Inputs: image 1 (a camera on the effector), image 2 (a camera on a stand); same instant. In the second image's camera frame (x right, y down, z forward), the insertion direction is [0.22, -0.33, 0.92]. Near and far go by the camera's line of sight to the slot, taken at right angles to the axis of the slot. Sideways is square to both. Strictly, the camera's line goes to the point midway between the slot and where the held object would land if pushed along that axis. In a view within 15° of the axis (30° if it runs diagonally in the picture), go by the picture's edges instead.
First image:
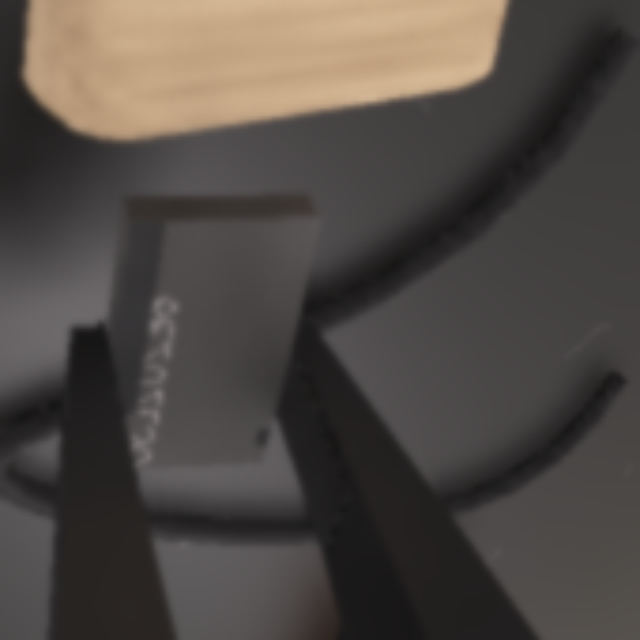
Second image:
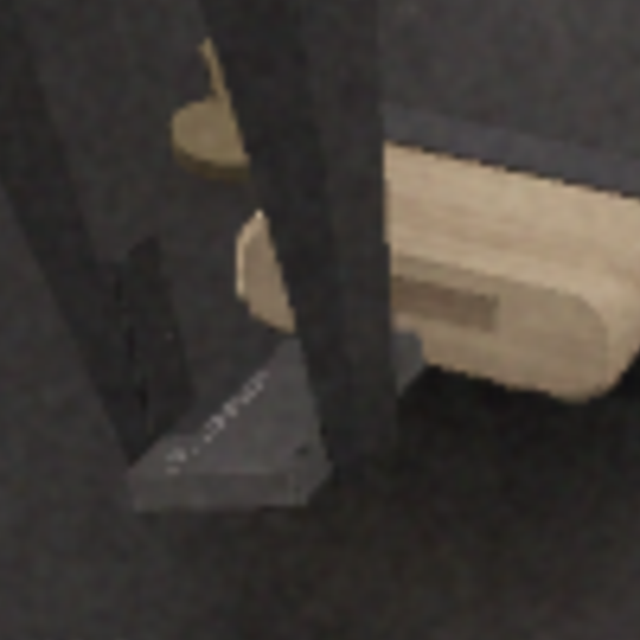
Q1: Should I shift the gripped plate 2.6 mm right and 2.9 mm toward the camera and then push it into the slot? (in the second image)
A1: No. Turn the gripped plate 16° clockwise, as seen from its tail end. Then make that move, and push it straight in.
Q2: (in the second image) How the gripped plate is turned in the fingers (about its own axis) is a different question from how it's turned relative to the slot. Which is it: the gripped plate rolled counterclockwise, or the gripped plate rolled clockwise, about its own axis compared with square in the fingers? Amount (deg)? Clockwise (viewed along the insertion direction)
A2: 0°
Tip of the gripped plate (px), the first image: [222, 206]
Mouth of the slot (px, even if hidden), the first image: [274, 84]
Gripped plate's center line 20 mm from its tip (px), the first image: [200, 332]
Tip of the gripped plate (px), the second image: [345, 349]
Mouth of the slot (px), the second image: [417, 298]
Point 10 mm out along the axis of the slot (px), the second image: [389, 327]
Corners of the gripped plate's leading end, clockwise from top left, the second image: [264, 335], [419, 328], [426, 363], [272, 369]
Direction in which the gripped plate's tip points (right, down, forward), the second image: [0.21, -0.32, 0.92]
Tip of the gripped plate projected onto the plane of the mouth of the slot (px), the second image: [393, 298]
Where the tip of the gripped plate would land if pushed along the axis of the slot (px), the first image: [243, 85]
